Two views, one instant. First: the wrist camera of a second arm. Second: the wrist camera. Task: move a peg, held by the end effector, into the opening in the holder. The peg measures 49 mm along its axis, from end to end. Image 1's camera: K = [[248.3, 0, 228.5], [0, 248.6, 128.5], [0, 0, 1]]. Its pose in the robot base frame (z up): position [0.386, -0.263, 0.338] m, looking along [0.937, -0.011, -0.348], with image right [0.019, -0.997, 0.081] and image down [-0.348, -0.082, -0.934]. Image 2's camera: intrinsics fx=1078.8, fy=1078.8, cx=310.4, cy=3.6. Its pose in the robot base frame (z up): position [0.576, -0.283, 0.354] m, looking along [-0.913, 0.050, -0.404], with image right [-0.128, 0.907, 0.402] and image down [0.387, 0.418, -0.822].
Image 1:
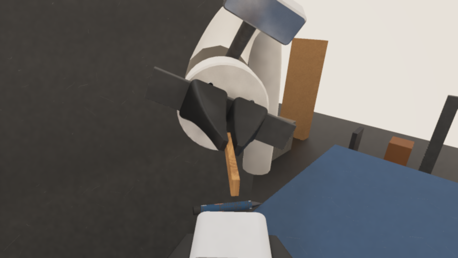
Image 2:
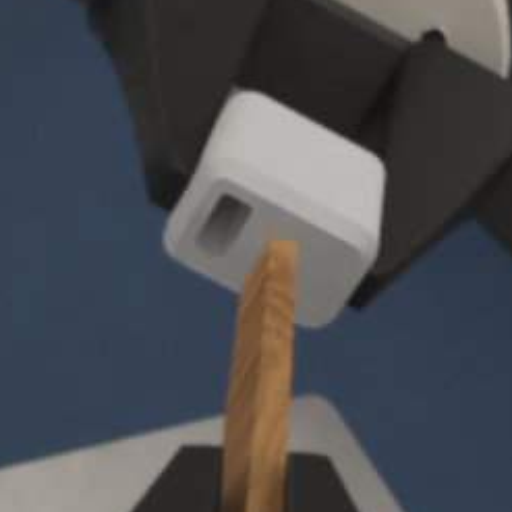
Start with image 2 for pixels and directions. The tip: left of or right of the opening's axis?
Right

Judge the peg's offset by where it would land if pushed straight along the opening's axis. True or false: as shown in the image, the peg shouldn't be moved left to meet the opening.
False

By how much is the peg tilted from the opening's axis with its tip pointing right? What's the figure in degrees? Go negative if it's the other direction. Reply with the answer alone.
-6

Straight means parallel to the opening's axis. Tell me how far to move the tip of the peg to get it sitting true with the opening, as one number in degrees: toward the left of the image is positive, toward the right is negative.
-6°

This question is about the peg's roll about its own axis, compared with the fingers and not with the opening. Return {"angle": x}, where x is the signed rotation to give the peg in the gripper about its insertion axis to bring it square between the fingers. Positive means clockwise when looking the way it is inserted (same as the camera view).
{"angle": -21}

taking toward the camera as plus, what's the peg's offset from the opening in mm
+6 mm

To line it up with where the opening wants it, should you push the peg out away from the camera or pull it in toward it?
Push out
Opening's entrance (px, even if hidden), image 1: (248, 226)
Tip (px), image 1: (235, 188)
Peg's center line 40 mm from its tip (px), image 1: (228, 145)
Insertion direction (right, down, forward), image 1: [-0.02, 0.39, -0.92]
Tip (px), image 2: (269, 266)
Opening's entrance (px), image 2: (222, 227)
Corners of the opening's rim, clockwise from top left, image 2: (223, 191), (254, 207), (220, 263), (190, 247)
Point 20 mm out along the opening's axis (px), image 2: (188, 326)
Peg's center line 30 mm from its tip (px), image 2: (250, 477)
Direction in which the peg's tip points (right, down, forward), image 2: [0.02, -0.39, 0.92]
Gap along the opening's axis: 14 mm
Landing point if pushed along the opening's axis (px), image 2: (285, 202)
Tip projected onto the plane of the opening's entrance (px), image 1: (235, 210)
